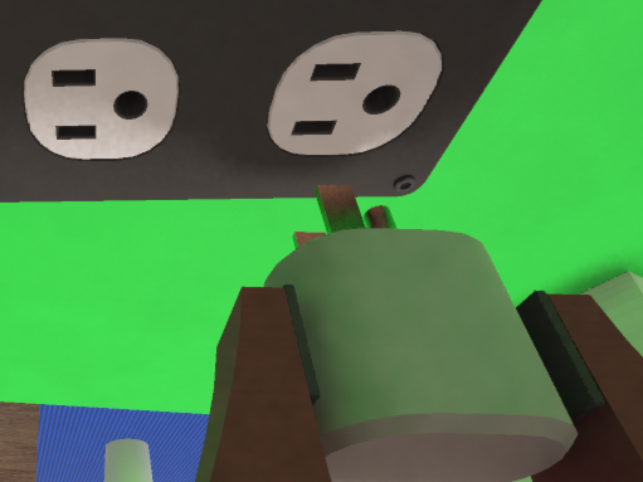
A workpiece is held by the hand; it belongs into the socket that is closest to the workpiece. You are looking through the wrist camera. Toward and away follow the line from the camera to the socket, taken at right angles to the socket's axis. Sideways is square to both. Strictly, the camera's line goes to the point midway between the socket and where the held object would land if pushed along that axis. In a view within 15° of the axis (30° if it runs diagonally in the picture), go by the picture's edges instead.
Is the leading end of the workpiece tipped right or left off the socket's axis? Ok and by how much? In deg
left, 1 deg

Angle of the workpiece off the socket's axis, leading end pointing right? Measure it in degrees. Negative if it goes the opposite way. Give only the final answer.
-1

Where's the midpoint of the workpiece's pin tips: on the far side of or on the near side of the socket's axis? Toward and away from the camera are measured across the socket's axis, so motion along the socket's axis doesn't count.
far side

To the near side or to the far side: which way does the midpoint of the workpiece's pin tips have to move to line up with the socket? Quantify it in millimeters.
near side, 10 mm

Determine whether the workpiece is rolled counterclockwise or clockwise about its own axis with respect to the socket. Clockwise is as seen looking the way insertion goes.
clockwise

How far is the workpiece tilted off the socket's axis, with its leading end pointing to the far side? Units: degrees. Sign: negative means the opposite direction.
1
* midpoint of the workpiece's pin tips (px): (345,211)
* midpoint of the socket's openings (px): (350,100)
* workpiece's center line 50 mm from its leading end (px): (427,456)
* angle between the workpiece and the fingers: 0 deg
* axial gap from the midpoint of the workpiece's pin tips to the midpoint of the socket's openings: 18 mm
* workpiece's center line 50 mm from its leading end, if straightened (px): (425,459)
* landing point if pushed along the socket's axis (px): (325,149)
